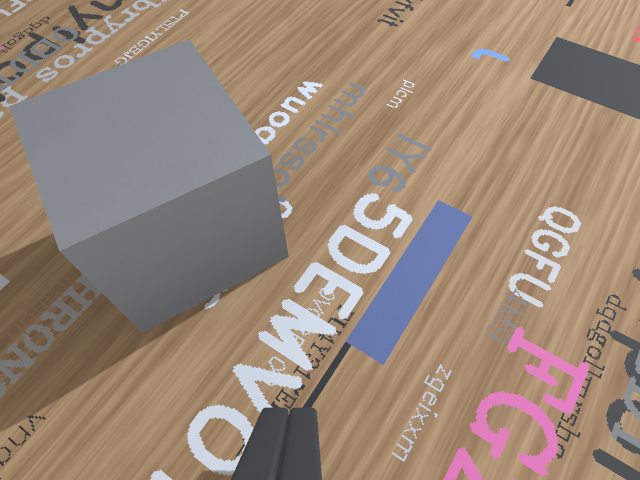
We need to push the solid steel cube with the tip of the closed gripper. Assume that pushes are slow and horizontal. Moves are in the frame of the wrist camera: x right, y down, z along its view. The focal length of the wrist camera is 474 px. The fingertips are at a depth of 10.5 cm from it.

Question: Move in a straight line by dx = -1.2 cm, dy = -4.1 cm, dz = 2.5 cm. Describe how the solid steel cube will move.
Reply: It slides, and turns counterclockwise by about 15° (seen from above).

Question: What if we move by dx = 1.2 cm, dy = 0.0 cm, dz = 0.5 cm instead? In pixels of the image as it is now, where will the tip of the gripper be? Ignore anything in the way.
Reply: (341, 419)
